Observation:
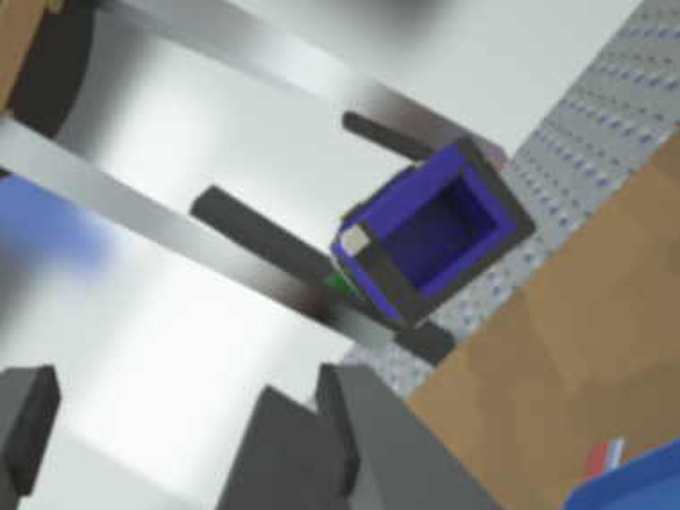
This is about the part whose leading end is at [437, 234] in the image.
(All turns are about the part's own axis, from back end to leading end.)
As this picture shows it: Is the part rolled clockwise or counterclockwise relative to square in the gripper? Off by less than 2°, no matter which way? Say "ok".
clockwise

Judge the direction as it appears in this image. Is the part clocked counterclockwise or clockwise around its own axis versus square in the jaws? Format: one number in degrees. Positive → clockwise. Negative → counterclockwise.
20

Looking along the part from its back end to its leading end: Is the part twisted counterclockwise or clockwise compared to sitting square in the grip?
counterclockwise

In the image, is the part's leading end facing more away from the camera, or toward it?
toward
